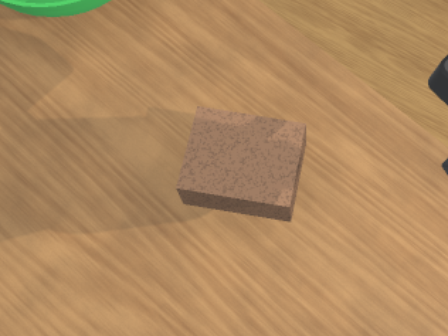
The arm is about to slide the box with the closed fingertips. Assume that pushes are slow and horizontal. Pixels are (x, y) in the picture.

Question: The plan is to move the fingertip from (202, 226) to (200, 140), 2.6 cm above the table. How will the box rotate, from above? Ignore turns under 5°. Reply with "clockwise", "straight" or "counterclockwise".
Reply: clockwise
